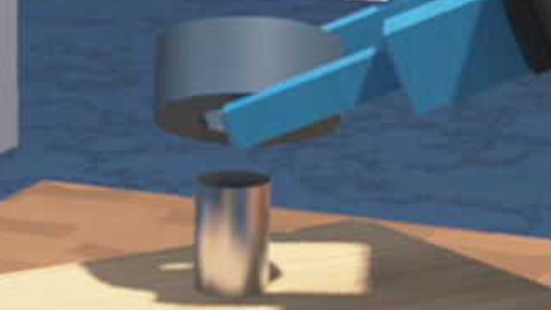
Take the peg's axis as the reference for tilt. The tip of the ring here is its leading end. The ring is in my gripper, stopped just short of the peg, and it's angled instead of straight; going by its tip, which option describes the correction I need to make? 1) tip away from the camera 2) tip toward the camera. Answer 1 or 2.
1
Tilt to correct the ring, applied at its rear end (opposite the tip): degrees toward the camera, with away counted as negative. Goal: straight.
29°
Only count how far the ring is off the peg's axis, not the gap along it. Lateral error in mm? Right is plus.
3.3 mm
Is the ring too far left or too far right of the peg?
right
